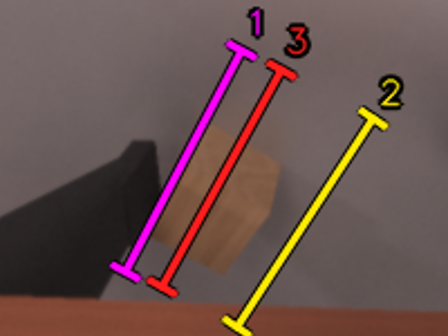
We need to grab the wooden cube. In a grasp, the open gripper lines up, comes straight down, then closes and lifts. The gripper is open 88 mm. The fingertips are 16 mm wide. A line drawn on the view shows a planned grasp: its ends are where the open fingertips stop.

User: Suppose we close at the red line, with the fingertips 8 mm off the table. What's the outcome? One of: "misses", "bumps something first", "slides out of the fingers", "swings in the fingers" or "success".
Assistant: success
